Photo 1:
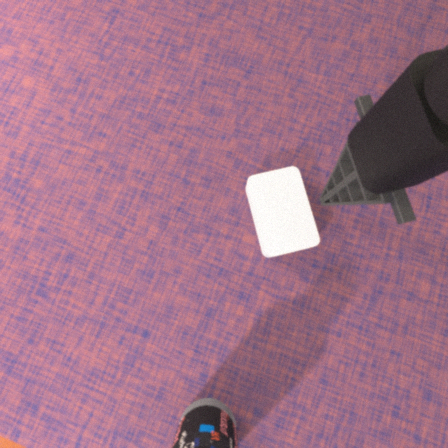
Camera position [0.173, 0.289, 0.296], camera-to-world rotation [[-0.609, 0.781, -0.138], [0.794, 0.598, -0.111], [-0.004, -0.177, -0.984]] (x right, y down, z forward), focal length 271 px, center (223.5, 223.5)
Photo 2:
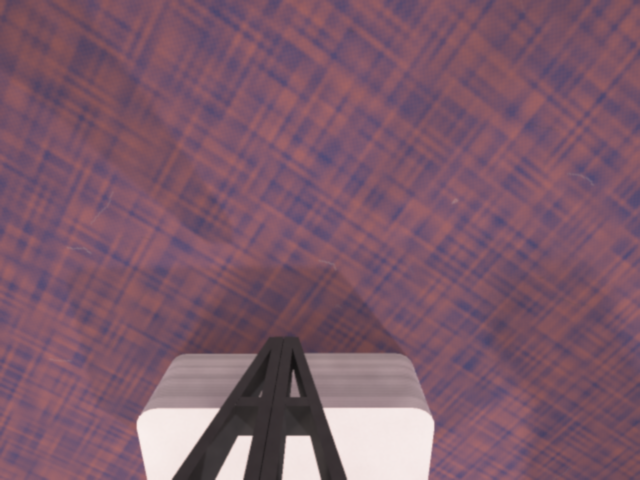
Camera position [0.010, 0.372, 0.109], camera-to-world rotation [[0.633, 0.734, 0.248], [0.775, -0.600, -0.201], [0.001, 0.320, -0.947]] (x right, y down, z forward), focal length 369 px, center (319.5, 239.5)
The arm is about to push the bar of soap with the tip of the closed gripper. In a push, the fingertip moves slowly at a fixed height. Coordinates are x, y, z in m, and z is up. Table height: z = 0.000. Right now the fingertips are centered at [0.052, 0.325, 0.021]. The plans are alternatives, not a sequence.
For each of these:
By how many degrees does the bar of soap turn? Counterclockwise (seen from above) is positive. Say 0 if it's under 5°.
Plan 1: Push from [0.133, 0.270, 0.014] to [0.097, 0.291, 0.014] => 0
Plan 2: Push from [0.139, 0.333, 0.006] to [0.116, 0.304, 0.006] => -11
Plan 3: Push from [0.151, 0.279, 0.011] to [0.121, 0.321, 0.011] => 19
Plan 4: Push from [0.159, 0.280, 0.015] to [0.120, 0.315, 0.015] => 14
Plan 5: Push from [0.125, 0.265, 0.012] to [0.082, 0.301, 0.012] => 0
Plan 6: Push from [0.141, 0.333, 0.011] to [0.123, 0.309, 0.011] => -8
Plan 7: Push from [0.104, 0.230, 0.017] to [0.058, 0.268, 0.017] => -29
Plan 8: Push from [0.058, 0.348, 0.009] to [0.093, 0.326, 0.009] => -16
